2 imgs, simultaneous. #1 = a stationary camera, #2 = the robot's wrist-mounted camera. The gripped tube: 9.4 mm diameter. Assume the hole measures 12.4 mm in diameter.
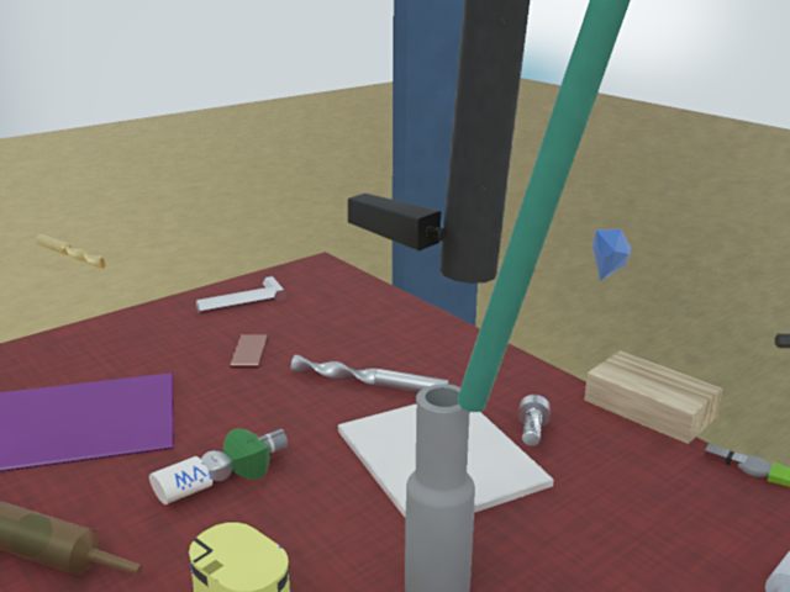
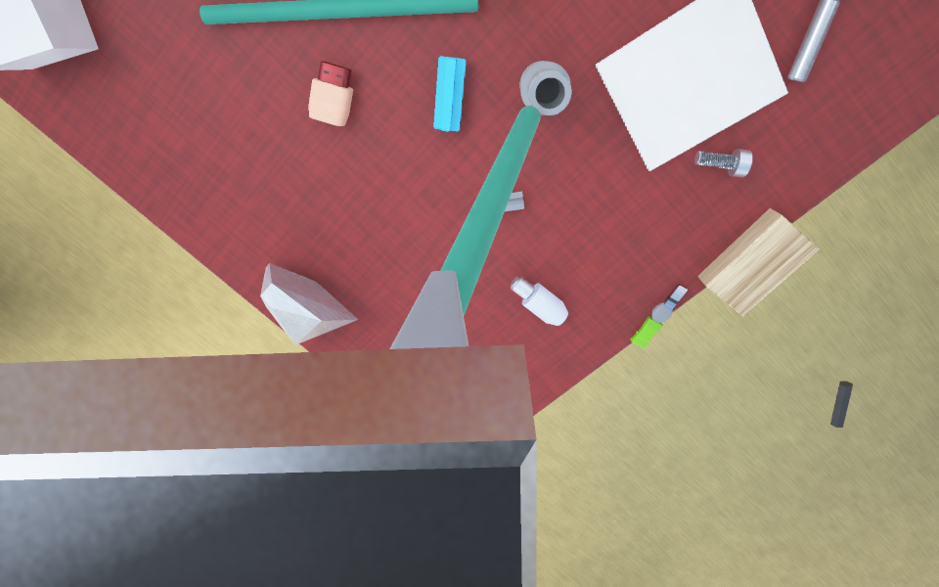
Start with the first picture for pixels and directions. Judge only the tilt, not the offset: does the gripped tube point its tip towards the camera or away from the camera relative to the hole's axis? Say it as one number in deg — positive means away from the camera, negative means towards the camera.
9

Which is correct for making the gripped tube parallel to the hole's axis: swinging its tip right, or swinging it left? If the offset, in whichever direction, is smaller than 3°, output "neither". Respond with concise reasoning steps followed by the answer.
Tip at x=471, y=402
50 mm back along its center line: x=515, y=275
If it were straight, that would be at x=478, y=258
The difference has a component of 36.5 px right
At about 3.44 px/mm, that's 36.5 / 3.44 = 10.6 mm
Its rear end leans asin(10.6 / 50) = 12° that way, so its tip points left
Final answer: right

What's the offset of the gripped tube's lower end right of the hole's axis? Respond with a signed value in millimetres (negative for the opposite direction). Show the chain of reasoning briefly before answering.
Tip at x=471, y=402, hole at x=443, y=397
Gap along the axis ≈ 3.8 mm
Pushed straight in, it lands at x=470, y=412
Its miss has a component of 27.9 px right
Scale that way ≈ 3.06 px/mm
Offset = 27.9 / 3.06 = 9.1 mm
Final answer: 9.1

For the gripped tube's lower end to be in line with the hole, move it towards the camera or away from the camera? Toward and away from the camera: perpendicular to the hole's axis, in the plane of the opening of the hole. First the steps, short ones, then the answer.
Tip at x=471, y=402, hole at x=443, y=397
Gap along the axis ≈ 3.8 mm
Pushed straight in, it lands at x=470, y=412
Its miss has a component of 13.8 px towards the camera
Scale that way ≈ 1.63 px/mm
Offset = 13.8 / 1.63 = 8.5 mm
Final answer: away
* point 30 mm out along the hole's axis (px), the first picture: x=446, y=316
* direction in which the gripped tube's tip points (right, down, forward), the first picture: [-0.20, 0.81, 0.55]
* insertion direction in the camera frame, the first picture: [-0.01, 0.91, 0.40]
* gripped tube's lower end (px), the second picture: x=529, y=117
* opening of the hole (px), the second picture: x=550, y=93
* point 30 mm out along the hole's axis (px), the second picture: x=554, y=98
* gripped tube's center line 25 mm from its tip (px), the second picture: x=520, y=137
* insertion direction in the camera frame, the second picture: [0.08, -0.40, 0.91]
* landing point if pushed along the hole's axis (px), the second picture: x=529, y=116
